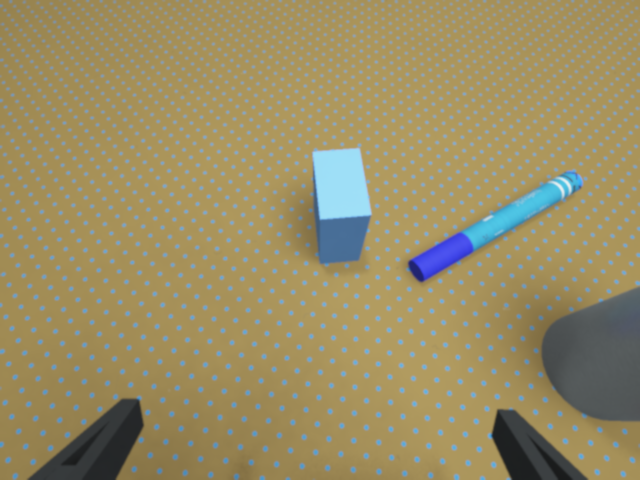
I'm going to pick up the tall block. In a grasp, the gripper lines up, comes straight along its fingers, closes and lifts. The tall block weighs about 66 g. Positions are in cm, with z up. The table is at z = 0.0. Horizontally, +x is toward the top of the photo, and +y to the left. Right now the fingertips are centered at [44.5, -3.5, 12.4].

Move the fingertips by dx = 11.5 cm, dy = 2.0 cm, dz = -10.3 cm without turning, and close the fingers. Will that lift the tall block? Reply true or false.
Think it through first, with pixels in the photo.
Open fingertips: [216, 217] and [357, 220]
Their height above the table: 2.1 cm
Way in: a finger hits the tall block at [362, 229].
Answer: false

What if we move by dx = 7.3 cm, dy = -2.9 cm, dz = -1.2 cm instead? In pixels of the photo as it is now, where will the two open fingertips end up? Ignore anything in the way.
[274, 196] and [518, 202]

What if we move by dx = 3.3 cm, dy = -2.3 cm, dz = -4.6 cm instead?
[262, 323] and [483, 329]

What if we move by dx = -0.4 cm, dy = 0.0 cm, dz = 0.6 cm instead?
[127, 429] and [508, 440]
